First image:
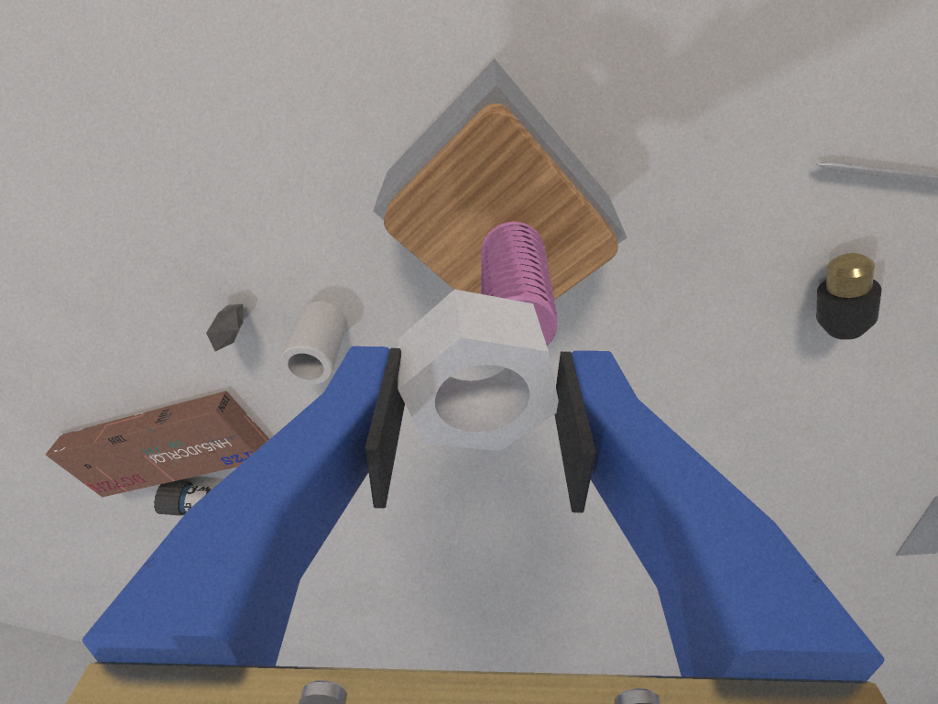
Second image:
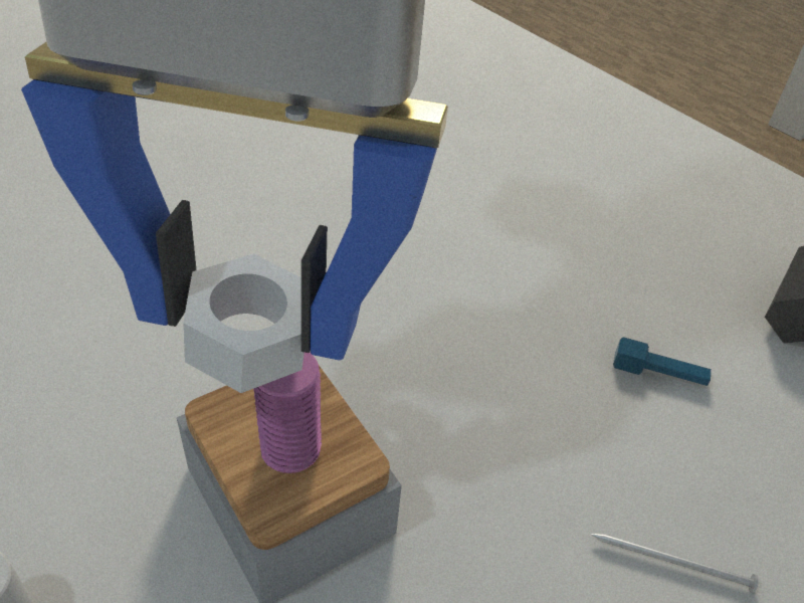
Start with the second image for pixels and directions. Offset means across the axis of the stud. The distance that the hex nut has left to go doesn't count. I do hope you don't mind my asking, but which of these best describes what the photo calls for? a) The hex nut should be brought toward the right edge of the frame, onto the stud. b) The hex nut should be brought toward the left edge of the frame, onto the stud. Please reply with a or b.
a
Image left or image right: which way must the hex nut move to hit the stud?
Image right
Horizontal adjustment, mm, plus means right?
10.4 mm
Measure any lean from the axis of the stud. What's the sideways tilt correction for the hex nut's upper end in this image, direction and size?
Left, 6°
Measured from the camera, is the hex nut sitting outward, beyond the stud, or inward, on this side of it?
Outward
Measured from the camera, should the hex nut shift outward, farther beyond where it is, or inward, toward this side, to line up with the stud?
Inward
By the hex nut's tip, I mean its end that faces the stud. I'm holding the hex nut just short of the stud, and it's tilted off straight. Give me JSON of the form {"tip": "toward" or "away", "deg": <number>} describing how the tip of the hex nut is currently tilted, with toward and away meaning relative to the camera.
{"tip": "away", "deg": 3}
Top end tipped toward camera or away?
toward
